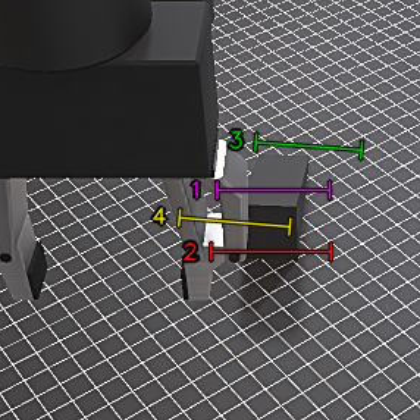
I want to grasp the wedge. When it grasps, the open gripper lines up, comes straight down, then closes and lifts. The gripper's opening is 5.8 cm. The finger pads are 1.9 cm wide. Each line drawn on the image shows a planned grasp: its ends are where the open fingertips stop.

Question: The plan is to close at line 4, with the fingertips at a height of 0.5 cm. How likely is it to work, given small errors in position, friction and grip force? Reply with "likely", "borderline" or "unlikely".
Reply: unlikely
